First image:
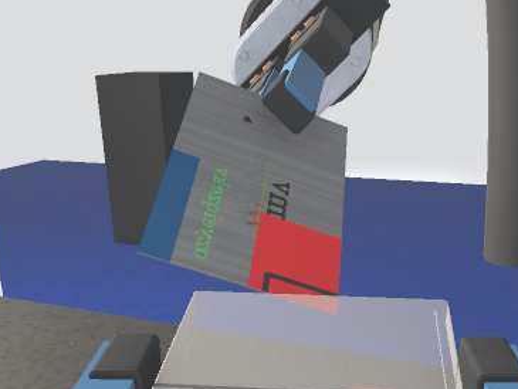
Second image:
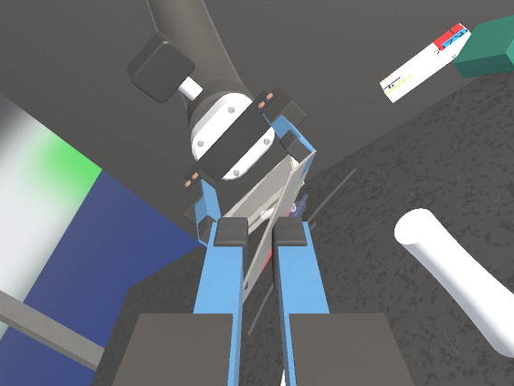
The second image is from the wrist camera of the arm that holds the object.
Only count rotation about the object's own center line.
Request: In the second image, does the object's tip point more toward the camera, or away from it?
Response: Away
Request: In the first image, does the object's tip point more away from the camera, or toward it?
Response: Toward
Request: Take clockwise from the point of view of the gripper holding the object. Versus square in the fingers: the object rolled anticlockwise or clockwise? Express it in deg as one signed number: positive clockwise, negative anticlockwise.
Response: 23
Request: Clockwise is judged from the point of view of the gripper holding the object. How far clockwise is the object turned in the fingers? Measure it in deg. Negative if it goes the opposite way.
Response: 23
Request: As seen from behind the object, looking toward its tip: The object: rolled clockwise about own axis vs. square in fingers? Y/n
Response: Yes
